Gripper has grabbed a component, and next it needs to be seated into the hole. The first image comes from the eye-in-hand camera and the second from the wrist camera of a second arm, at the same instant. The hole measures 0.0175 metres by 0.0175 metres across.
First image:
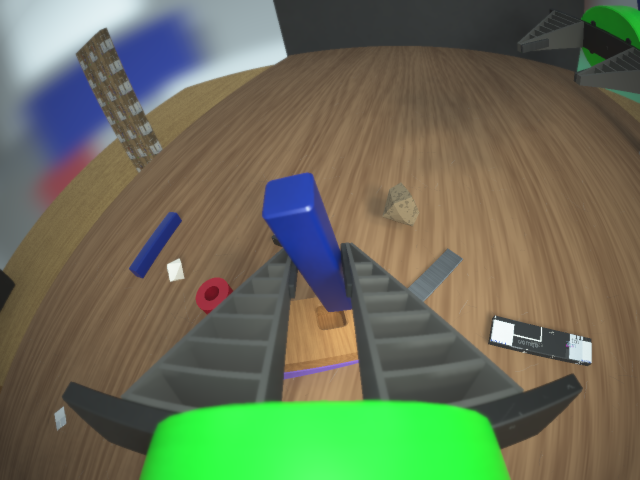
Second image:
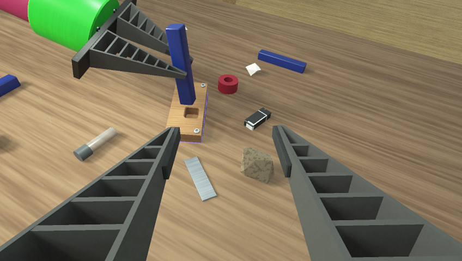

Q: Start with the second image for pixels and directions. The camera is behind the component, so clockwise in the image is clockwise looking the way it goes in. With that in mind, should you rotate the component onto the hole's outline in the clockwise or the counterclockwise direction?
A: Rotate it in the counterclockwise direction.

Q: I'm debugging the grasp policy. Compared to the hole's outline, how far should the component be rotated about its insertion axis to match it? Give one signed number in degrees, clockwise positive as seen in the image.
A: -10°

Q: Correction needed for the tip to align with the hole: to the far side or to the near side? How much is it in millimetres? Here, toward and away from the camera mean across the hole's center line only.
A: Far side, 3.2 mm

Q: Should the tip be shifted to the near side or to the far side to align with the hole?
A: Far side

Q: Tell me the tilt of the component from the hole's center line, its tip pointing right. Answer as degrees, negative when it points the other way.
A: 5

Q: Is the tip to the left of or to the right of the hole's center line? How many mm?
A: Left, 3.5 mm

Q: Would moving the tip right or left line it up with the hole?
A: Right

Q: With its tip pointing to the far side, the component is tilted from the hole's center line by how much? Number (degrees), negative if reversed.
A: -16

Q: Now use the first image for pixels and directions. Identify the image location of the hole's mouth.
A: x=331, y=315

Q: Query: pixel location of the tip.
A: x=339, y=298

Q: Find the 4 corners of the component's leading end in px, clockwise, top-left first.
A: x=326, y=288, x=351, y=284, x=353, y=308, x=327, y=311

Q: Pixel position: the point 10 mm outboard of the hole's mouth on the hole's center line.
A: x=331, y=307

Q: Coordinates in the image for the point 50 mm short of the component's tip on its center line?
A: x=318, y=255

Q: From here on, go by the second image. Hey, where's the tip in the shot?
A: x=188, y=101

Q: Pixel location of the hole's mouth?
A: x=191, y=112

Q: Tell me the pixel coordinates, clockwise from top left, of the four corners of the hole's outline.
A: x=185, y=106, x=199, y=107, x=198, y=118, x=184, y=117

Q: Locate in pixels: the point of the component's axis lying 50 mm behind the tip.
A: x=181, y=62

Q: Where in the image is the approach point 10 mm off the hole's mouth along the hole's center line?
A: x=191, y=107

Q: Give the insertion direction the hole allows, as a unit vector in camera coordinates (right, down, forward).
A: [-0.07, 0.59, 0.80]

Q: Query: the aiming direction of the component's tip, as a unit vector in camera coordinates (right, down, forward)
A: [0.05, 0.78, 0.62]

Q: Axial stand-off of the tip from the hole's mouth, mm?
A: 24.2 mm

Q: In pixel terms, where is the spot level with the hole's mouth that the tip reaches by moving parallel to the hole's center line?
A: x=189, y=114

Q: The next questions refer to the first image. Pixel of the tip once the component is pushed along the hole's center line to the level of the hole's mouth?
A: x=337, y=317
